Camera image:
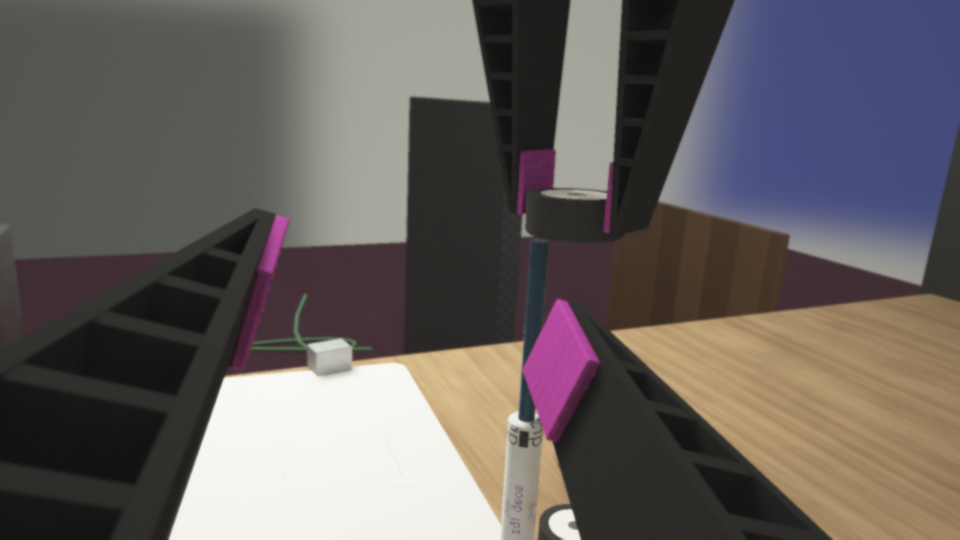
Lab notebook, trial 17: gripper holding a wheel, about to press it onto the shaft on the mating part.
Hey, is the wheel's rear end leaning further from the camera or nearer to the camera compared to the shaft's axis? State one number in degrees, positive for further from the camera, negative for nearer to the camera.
1
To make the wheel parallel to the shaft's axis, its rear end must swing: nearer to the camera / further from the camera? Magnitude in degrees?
Nearer, 1°
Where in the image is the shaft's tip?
[540, 240]
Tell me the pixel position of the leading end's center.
[574, 233]
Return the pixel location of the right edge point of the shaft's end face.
[549, 241]
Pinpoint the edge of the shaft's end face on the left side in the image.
[530, 240]
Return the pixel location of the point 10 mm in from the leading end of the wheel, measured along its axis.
[576, 202]
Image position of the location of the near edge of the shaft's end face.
[539, 242]
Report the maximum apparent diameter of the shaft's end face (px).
18 px
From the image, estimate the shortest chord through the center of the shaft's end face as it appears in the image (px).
4 px
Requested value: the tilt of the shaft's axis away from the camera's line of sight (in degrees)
78°
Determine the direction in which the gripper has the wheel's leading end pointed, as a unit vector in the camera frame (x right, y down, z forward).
[-0.03, 0.97, 0.24]
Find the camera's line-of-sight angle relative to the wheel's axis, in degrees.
79°
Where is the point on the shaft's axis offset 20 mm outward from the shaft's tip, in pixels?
[544, 178]
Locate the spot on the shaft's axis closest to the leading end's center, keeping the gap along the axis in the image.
[540, 230]
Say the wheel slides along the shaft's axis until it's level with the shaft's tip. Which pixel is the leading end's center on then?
[573, 244]
